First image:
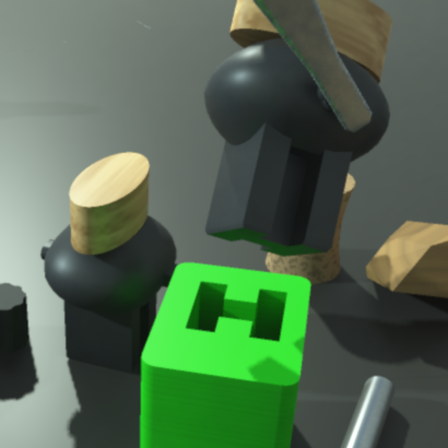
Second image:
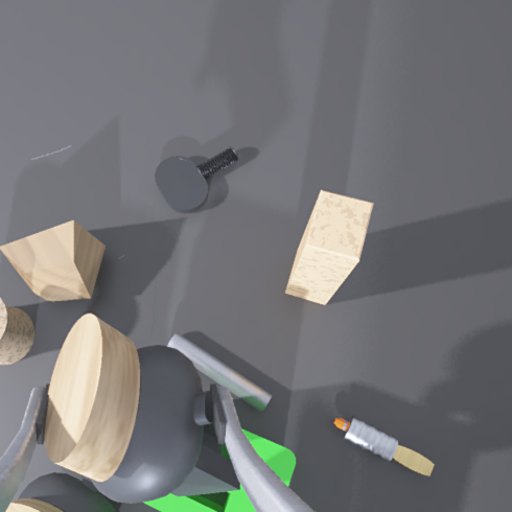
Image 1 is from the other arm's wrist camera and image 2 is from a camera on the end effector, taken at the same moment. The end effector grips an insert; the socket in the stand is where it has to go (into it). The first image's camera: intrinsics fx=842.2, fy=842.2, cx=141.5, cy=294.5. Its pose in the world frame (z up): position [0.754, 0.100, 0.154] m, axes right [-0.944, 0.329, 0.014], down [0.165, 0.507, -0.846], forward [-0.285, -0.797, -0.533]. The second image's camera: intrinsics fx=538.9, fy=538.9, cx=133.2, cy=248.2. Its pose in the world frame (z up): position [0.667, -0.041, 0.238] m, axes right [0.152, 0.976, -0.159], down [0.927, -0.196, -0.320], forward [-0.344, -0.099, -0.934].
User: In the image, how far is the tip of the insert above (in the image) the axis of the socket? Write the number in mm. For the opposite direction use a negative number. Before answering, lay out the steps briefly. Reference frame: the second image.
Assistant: Tip at (210, 456), socket at (204, 467)
Gap along the axis ≈ 19.2 mm
Pushed straight in, it lands at (212, 454)
Its miss has a component of 12.7 px up in the image
Scale that way ≈ 3.24 px/mm
Offset = 12.7 / 3.24 = 3.9 mm
So: 3.9
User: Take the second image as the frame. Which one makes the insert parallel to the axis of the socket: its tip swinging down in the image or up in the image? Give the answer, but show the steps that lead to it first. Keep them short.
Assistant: Tip at (210, 456)
50 mm back along its center line: (94, 393)
If it were straight, that would be at (204, 466)
The difference has a component of 72.9 px up in the image
At about 4.58 px/mm, that's 72.9 / 4.58 = 15.9 mm
Its back end leans asin(15.9 / 50) = 19° that way, so its tip points down in the image
So: up
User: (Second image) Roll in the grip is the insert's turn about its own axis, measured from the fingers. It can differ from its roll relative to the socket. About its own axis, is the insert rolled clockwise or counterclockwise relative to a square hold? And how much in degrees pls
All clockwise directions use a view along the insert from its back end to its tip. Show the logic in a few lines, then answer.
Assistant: Across its tip, its midline runs from (209, 492) to (211, 423)
Square in the fingers, that would run from (214, 491) to (207, 424)
So it's rolled about 8° clockwise
So: clockwise, 8 degrees
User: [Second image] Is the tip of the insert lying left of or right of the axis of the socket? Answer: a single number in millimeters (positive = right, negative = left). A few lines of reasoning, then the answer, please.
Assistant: Tip at (210, 456), socket at (204, 467)
Gap along the axis ≈ 19.2 mm
Pushed straight in, it lands at (212, 454)
Its miss has a component of 8.5 px right
Scale that way ≈ 3.04 px/mm
Offset = 8.5 / 3.04 = 2.8 mm
So: 2.8
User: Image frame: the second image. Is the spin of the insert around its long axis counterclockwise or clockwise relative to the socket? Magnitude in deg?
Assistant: counterclockwise, 26 degrees
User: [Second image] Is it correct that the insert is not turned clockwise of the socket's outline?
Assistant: Yes
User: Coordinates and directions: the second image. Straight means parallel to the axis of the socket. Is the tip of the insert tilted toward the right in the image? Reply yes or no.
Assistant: yes
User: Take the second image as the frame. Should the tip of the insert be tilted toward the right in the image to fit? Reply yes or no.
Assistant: no
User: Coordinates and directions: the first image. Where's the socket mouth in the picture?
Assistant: (238, 309)
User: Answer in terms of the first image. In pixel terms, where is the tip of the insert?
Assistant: (264, 243)
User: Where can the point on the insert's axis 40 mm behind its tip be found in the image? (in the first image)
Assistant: (303, 72)
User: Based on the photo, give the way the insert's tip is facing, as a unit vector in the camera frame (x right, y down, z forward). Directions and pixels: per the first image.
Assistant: [-0.23, 0.97, -0.08]
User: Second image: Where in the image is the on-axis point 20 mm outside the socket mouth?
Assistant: (201, 471)
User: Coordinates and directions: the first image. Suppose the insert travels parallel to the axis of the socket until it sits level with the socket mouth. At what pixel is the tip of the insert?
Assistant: (257, 314)
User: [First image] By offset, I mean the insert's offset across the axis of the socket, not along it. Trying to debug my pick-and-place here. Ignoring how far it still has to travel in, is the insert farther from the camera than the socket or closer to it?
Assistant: Closer
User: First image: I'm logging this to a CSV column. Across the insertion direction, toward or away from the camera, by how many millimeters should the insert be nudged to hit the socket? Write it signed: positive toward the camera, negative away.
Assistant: -1.3
